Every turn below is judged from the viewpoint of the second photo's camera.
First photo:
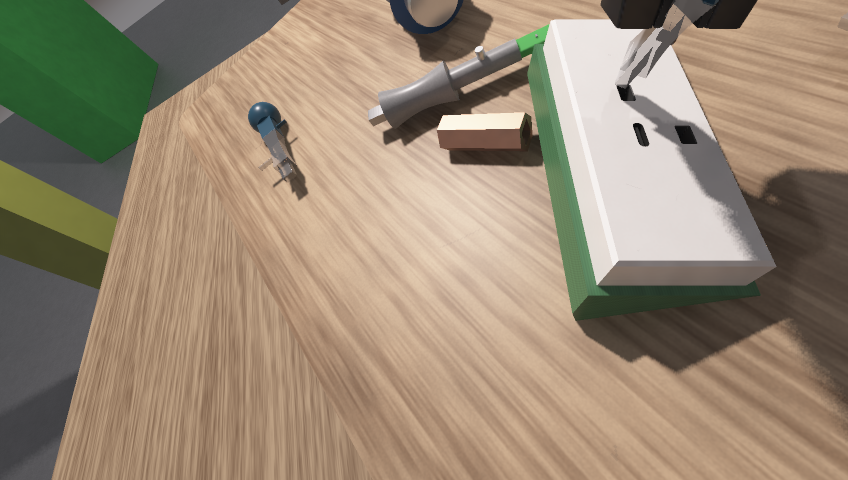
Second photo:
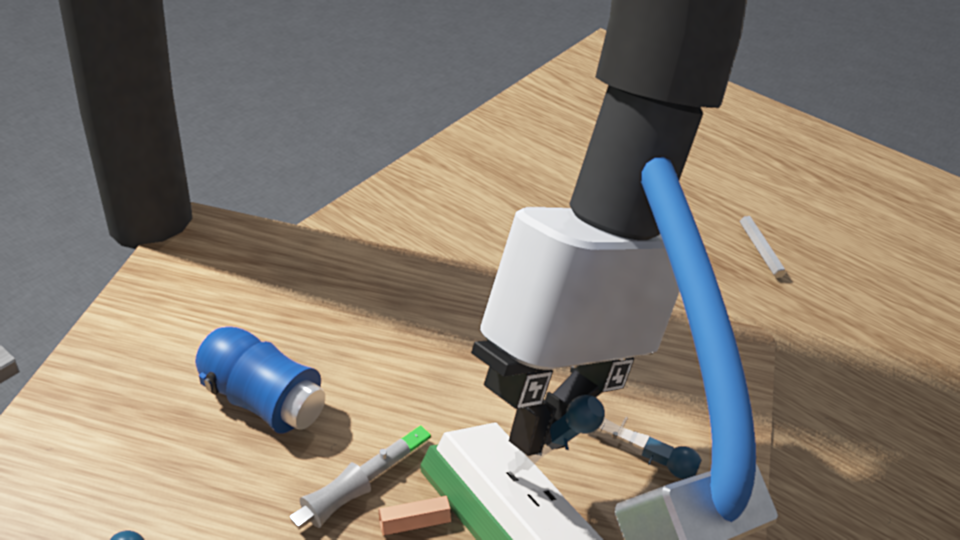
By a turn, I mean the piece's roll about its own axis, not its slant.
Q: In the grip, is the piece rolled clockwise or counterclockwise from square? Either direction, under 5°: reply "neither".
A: Clockwise
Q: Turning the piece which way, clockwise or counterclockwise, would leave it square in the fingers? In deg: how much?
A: Counterclockwise, 22°
